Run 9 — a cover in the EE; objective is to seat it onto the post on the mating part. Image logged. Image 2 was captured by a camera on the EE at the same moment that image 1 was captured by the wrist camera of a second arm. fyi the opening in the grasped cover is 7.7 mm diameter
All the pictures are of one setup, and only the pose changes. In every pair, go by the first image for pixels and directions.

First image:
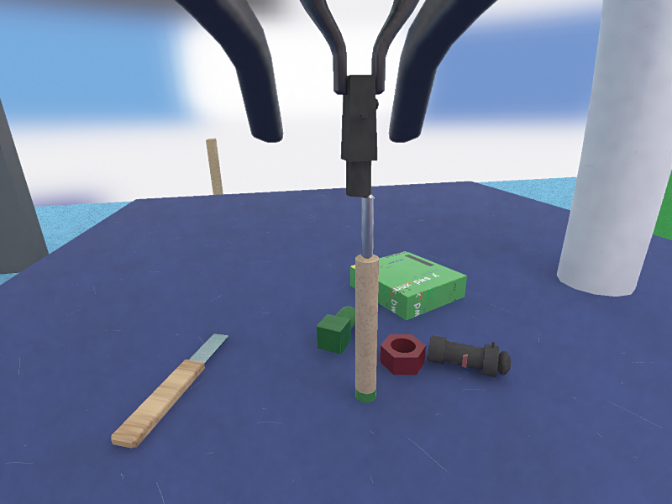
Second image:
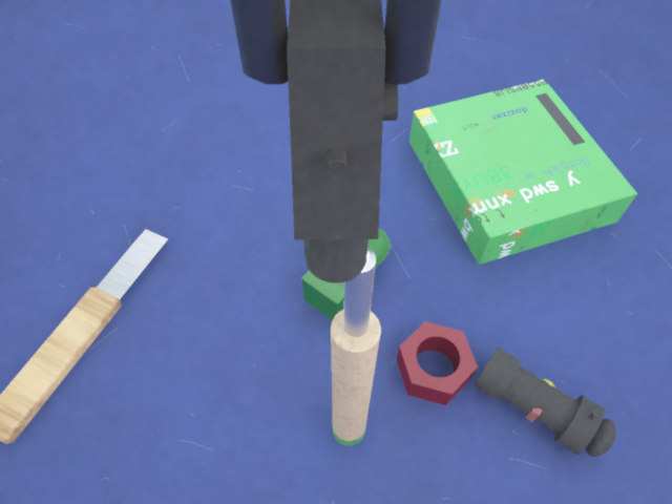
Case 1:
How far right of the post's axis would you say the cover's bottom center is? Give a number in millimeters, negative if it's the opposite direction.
-5.5
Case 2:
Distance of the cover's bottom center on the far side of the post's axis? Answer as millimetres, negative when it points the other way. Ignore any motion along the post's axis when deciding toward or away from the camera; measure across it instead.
-2.4
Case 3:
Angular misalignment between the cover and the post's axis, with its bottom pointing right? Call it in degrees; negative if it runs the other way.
0
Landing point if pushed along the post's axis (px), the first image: [358, 195]

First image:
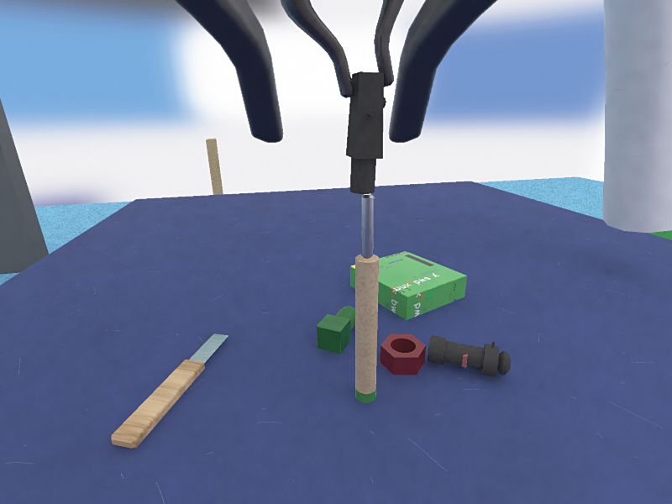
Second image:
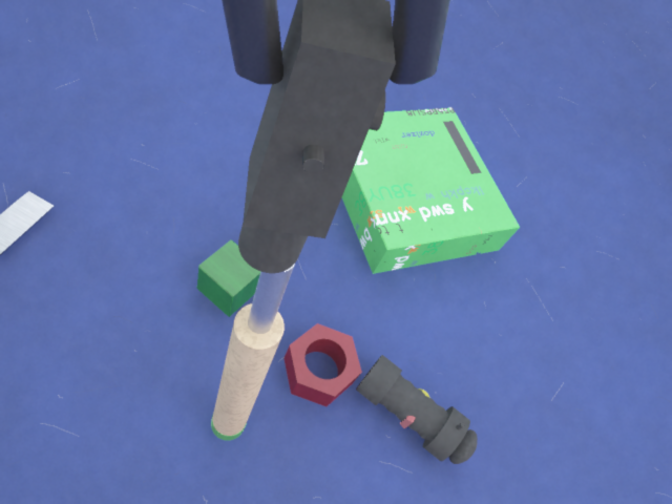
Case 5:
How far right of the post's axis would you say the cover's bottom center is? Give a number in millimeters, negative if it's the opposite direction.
-3.3
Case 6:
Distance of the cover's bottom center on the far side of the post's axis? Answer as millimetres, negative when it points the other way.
-0.3
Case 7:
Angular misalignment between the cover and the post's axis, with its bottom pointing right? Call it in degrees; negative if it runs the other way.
-2
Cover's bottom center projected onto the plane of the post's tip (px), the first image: [362, 194]

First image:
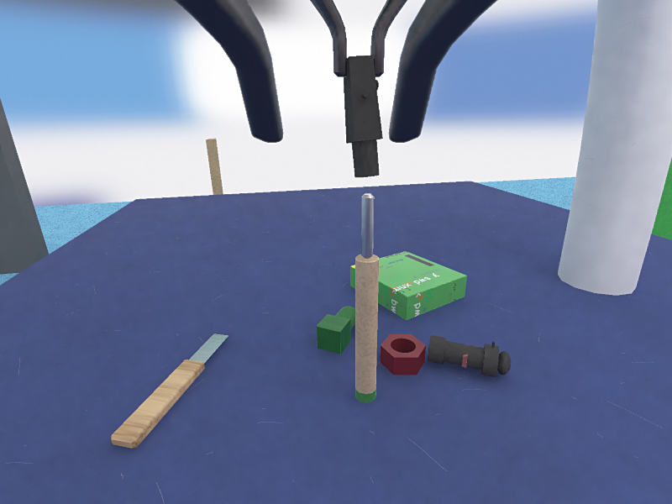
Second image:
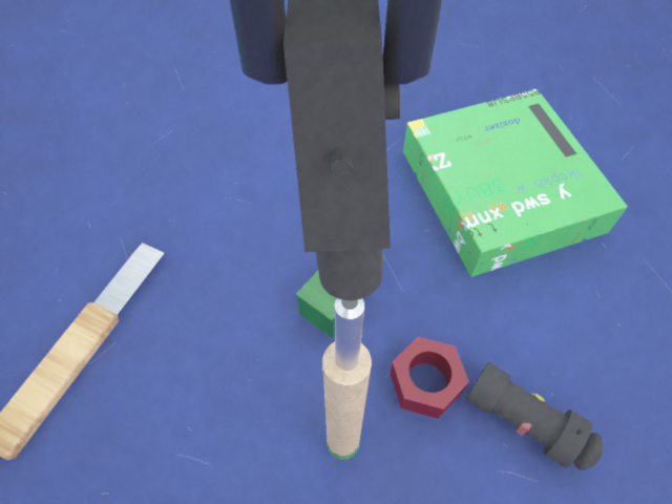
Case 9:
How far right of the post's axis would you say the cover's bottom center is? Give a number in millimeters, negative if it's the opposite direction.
-0.6
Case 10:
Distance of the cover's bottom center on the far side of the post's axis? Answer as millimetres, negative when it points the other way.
1.9
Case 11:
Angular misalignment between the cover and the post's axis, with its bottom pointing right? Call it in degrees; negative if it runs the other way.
6
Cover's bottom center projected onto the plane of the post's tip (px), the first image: [366, 193]

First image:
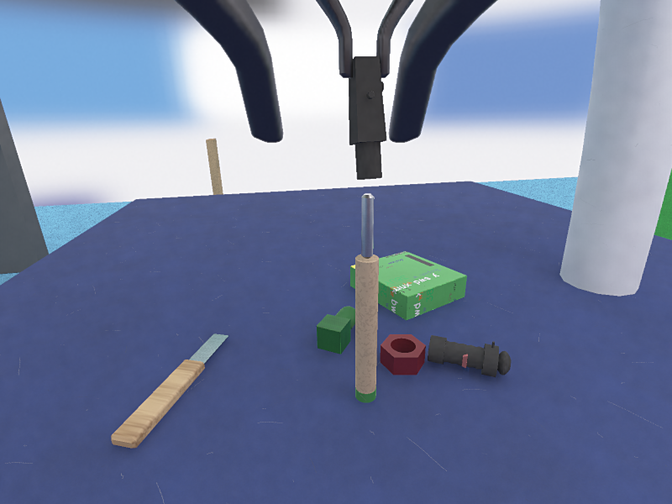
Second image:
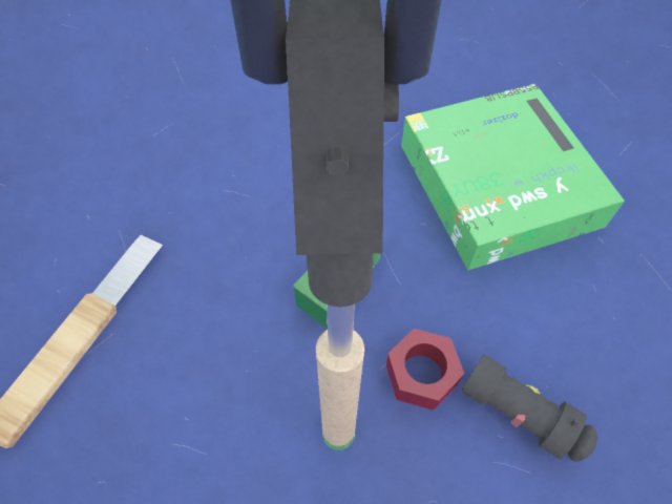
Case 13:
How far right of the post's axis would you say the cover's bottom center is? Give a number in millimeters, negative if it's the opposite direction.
0.9
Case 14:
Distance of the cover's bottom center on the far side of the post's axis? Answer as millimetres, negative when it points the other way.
-3.4
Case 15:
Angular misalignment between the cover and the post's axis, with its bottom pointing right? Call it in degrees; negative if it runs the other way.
4
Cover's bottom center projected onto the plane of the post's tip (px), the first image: [369, 195]
